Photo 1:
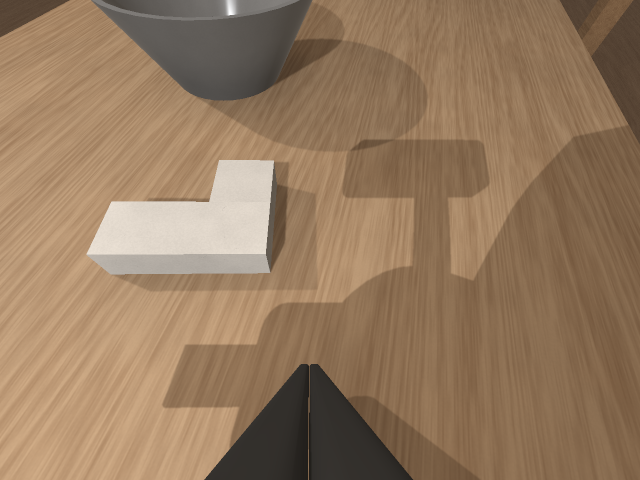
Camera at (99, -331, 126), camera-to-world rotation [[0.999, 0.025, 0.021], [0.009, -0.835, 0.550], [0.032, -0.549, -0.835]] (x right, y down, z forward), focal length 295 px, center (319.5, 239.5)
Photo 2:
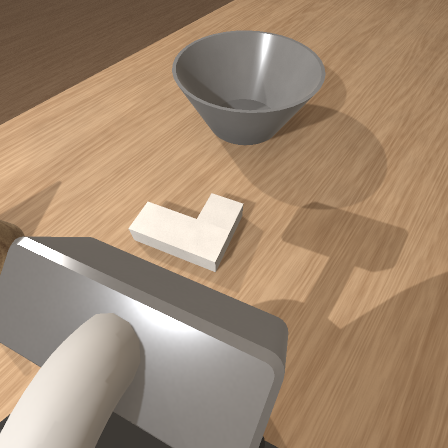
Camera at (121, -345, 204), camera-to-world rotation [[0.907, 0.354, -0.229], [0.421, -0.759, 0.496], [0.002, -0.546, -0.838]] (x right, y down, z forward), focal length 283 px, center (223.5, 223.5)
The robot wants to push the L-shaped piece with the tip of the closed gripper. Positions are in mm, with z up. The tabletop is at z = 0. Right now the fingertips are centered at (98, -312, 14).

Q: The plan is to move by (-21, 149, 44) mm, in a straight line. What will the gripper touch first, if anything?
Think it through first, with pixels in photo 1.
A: Path of the gripper's tip: (309, 371) to (277, 35)
Height above the table: 14 mm to 58 mm
Nothing is in the way.
Answer: Nothing
